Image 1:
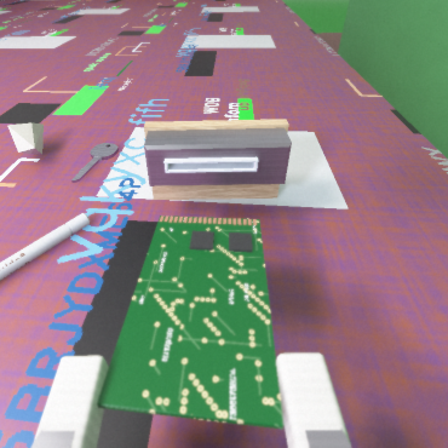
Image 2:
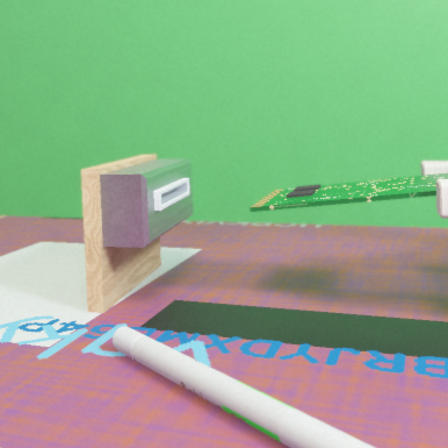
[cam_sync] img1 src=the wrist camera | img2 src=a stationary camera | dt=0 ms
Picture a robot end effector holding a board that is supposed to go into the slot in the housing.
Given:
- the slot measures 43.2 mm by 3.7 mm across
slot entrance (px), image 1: (211, 166)
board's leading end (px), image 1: (208, 218)
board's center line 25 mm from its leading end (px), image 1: (203, 264)
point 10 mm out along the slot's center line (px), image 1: (211, 178)
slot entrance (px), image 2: (176, 193)
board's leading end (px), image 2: (263, 200)
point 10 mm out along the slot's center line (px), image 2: (201, 193)
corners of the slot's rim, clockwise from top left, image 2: (161, 195), (188, 182), (188, 191), (162, 205)
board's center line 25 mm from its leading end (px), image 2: (331, 193)
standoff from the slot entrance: 34 mm
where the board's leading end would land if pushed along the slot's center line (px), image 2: (175, 200)
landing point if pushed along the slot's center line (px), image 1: (206, 170)
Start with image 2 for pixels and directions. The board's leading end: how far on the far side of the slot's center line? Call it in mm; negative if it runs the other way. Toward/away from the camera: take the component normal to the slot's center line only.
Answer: -2
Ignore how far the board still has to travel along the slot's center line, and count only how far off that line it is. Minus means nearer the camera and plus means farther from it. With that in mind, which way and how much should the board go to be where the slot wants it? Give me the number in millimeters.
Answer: +2 mm
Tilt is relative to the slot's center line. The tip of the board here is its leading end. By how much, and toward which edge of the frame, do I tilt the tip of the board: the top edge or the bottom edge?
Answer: 5° toward the top edge
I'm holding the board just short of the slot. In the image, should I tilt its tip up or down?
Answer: Up
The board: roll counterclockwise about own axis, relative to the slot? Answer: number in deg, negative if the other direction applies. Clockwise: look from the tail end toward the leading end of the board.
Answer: 1
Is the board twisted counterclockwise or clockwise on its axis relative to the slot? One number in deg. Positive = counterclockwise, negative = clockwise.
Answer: 1
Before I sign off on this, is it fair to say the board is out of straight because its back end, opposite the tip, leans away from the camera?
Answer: No
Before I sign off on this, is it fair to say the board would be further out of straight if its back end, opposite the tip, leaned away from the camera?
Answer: No
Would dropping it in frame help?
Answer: No
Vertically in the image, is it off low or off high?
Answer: Low
